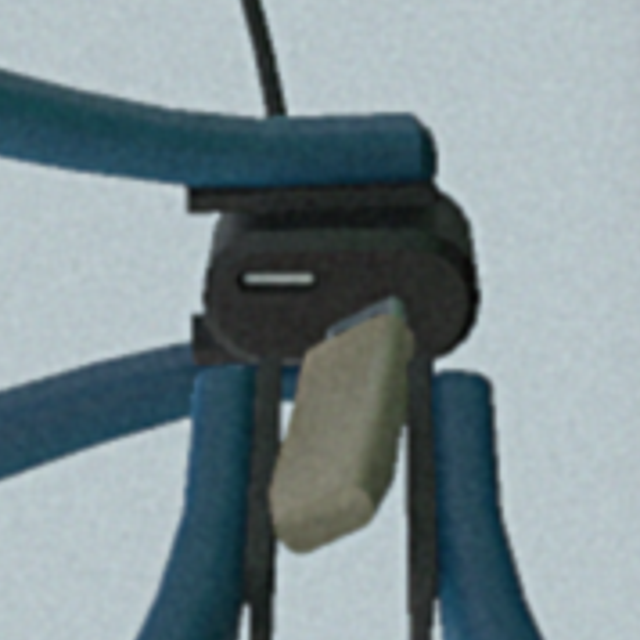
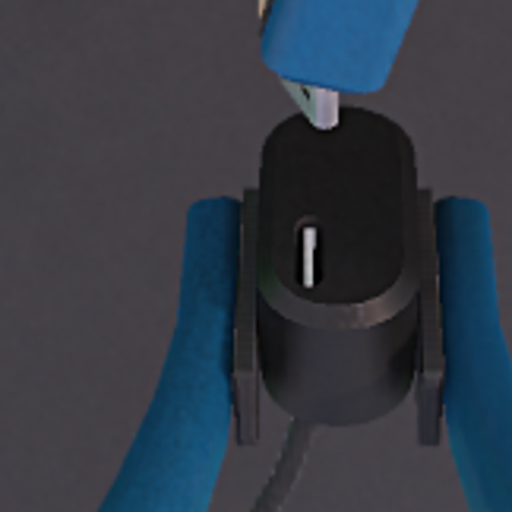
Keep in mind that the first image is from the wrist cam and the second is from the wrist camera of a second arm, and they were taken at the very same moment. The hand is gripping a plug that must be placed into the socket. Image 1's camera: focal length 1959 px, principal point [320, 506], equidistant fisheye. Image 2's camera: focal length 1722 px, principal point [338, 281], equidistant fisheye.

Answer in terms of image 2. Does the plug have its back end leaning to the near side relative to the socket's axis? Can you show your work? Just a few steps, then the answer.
Tip at [308, 99]
10 mm back along its center line: [306, 20]
If it were straight, that would be at [307, 14]
The difference has a component of 6.4 px to the near side
At about 7.56 px/mm, that's 6.4 / 7.56 = 0.8 mm
Its back end leans asin(0.8 / 10) = 5° that way, so its tip points to the far side
Answer: Yes
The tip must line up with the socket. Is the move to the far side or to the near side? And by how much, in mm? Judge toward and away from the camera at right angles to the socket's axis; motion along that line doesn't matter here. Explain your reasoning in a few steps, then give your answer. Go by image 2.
Image 2: tip at [308, 99], socket at [309, 250]
Image 1: tip at [366, 322], socket at [278, 281]
Let g be the gap along the axis, d the offset away from image 2's camera, and s the offset to the right in image 2
s ≈ 0.2 mm
In image 2 it looks 13.6 mm out along the axis: 0.67 g + 0.75 d = 13.6
In image 1 it looks 8.9 mm across the axis (right is positive): 0.99 d + 0.14 s = 8.9
Solving: g = 10.3 mm, d = 9.0 mm
Answer: Near side, 9.0 mm
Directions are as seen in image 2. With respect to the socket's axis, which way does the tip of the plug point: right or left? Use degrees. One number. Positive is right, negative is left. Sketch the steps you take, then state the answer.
Tip at [308, 99]
10 mm back along its center line: [306, 20]
If it were straight, that would be at [307, 14]
The difference has a component of 0.6 px left
At about 11.71 px/mm, that's 0.6 / 11.71 = 0.1 mm
Its back end leans asin(0.1 / 10) = 1° that way, so its tip points right
Answer: 1
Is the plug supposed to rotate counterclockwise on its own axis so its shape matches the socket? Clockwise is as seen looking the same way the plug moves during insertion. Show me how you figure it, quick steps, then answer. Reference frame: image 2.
Across its tip, its midline runs from [296, 104] to [320, 93]
Matched to the socket, that would run from [294, 99] to [322, 98]
So it's rolled about 30° counterclockwise
Answer: No
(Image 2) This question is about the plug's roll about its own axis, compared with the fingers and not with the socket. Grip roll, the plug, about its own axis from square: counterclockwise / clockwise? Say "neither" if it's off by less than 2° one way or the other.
Counterclockwise
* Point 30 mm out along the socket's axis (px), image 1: [264, 413]
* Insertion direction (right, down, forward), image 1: [0.02, -0.48, 0.87]
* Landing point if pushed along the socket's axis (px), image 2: [310, 180]
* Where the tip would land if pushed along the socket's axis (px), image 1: [366, 280]
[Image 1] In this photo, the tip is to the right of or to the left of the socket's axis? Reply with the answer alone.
Right
